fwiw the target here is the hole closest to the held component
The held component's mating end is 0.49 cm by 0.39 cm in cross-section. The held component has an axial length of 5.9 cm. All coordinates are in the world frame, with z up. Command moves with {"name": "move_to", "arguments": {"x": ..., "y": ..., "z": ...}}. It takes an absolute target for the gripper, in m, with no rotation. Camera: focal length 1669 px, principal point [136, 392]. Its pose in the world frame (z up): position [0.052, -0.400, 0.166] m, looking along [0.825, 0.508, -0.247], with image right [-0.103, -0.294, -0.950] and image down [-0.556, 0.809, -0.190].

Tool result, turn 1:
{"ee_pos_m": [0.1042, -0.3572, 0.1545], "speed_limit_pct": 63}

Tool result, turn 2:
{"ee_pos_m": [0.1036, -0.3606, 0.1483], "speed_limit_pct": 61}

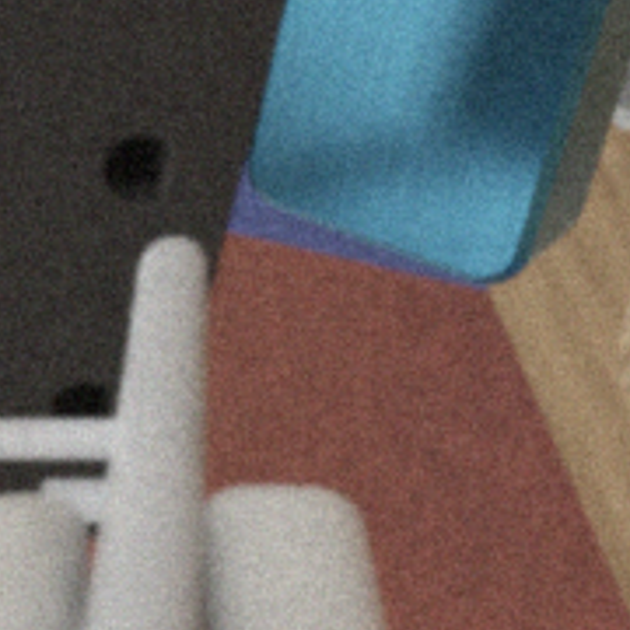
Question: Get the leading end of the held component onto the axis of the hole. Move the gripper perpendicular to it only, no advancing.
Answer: {"name": "move_to", "arguments": {"x": 0.1037, "y": -0.3570, "z": 0.1490}}
